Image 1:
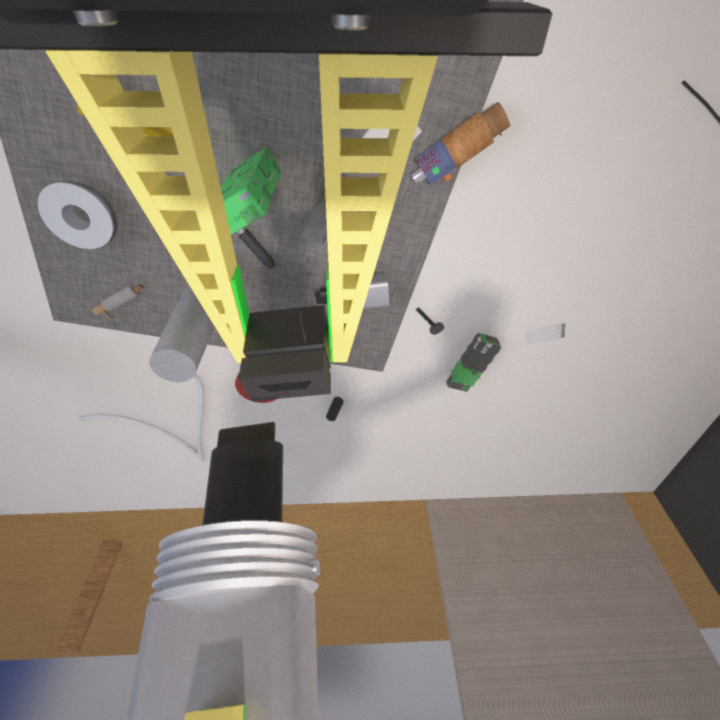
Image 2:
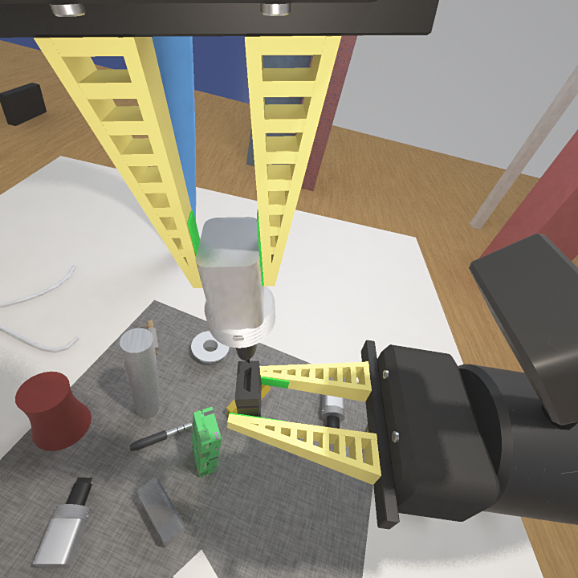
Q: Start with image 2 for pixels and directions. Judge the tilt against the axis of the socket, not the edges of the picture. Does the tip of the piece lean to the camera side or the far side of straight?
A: It leans to the far side, by 3°.
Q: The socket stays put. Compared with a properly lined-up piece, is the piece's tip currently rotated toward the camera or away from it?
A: The tip is rotated 3° away from the camera.
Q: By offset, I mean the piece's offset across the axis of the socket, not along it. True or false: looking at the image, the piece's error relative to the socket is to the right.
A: True
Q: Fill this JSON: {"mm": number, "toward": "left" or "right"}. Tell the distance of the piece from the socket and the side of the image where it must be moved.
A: {"mm": 1.9, "toward": "left"}
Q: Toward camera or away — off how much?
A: 7.9 mm away from the camera.
